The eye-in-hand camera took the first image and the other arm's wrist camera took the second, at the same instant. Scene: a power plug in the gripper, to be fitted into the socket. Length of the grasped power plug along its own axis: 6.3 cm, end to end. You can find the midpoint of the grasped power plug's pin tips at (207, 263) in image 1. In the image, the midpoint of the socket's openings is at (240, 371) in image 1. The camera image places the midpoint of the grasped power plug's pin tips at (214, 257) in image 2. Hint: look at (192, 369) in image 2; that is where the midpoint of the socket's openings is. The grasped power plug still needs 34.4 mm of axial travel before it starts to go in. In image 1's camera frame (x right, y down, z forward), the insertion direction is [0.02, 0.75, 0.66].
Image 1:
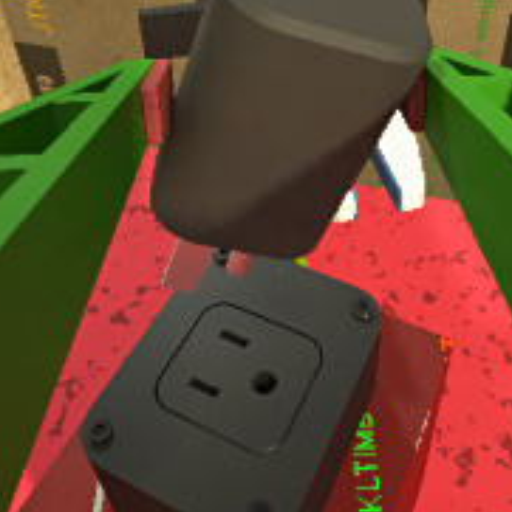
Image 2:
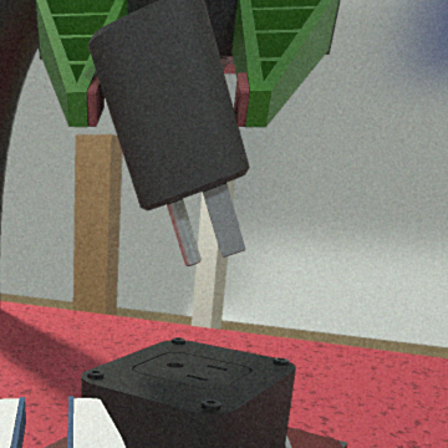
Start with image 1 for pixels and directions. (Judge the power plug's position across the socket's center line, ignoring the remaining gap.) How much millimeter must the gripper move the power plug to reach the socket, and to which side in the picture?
3 mm to the right
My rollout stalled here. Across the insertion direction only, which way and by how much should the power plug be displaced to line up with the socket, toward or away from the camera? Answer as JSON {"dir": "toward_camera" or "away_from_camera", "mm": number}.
{"dir": "toward_camera", "mm": 4}
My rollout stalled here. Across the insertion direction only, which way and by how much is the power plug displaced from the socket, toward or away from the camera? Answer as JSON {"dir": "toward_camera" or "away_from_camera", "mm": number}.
{"dir": "away_from_camera", "mm": 4}
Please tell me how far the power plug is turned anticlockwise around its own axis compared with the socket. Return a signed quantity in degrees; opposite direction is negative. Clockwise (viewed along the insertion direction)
28
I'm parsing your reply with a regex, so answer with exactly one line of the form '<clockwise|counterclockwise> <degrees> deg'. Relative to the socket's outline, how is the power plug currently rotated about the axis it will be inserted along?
counterclockwise 28 deg
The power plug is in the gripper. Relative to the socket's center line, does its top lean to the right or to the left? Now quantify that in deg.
21 degrees right
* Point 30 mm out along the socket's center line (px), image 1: (228, 290)
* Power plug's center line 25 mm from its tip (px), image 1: (247, 175)
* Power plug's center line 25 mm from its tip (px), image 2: (188, 169)
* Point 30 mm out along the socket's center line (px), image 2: (200, 270)
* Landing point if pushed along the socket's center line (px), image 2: (204, 373)
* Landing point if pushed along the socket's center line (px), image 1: (224, 359)
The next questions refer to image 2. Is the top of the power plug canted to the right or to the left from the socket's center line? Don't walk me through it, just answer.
Left
